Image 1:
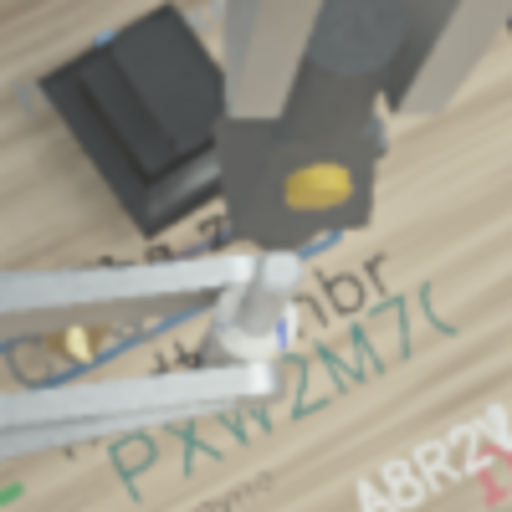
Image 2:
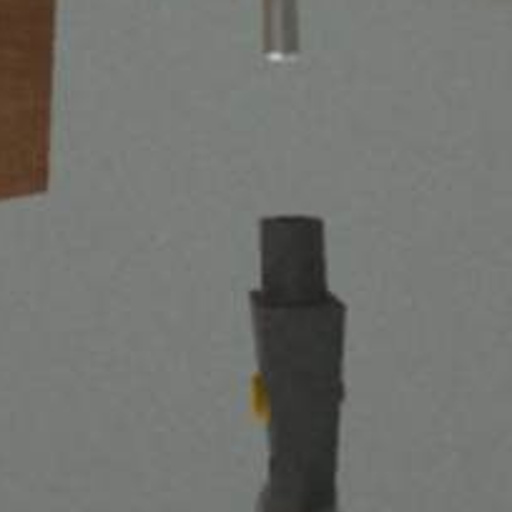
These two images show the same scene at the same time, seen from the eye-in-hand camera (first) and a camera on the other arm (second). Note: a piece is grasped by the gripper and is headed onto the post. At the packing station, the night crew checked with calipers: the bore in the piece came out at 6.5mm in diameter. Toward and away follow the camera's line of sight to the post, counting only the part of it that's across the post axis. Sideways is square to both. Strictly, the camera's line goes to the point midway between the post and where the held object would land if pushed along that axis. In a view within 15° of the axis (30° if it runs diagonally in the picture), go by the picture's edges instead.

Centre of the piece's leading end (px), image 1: (279, 210)
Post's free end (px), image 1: (281, 268)
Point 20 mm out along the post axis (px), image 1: (305, 220)
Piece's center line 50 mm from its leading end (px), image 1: (343, 27)
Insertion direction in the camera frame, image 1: [-0.05, 0.30, 0.95]
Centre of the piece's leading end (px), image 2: (291, 218)
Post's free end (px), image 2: (281, 59)
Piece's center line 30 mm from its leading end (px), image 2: (300, 427)
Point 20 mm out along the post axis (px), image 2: (286, 182)
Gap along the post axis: 25 mm
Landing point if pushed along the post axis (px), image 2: (285, 58)
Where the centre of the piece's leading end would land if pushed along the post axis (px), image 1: (252, 271)
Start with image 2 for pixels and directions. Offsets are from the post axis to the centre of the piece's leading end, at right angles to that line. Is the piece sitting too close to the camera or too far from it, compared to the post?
Too close
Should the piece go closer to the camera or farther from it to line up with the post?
Farther
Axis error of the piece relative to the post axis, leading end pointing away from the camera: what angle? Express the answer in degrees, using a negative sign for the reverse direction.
2
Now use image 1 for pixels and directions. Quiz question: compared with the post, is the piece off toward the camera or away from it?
Toward it
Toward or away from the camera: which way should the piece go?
Away from the camera
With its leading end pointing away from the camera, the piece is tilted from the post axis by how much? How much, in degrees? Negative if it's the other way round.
1
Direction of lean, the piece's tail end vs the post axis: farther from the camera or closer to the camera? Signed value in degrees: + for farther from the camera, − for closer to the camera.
-1
